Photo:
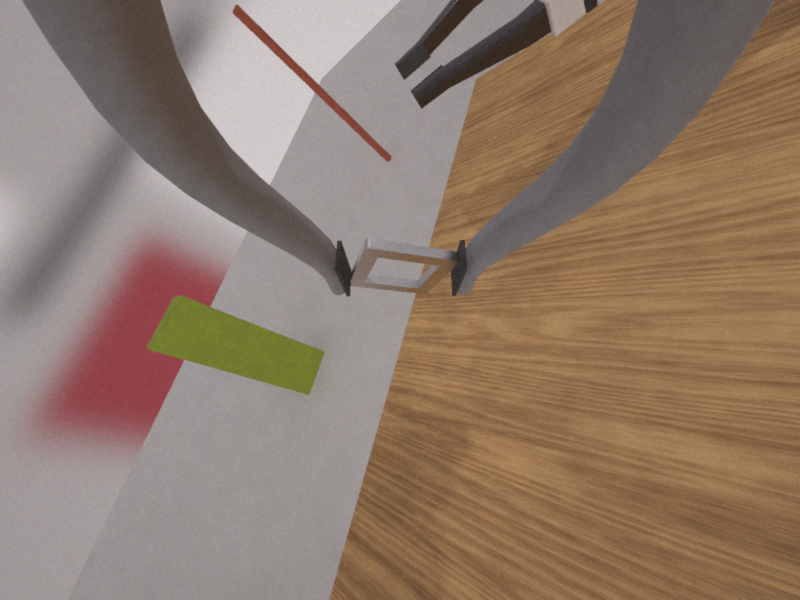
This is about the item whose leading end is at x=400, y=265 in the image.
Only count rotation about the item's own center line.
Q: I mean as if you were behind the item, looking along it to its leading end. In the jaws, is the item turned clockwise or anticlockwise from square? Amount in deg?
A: 17° clockwise
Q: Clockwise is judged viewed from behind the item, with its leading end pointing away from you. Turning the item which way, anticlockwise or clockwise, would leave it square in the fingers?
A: Anticlockwise
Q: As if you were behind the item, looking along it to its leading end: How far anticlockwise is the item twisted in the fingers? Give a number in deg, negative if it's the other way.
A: -17
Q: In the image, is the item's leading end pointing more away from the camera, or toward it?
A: Away
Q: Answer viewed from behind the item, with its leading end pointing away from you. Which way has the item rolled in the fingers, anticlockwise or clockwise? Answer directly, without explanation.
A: Clockwise
